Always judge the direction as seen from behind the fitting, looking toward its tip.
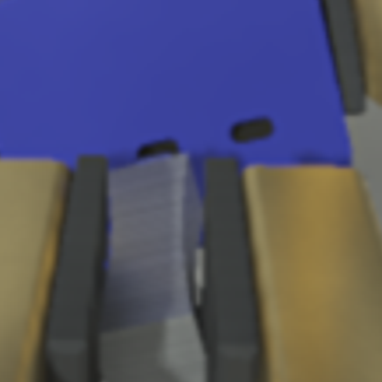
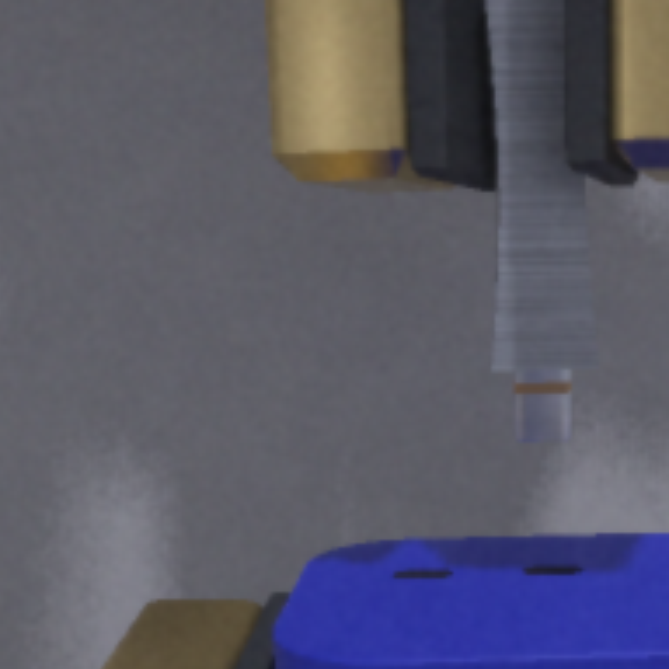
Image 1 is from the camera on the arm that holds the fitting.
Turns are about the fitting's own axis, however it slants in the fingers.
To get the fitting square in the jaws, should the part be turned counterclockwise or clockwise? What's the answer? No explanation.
Clockwise
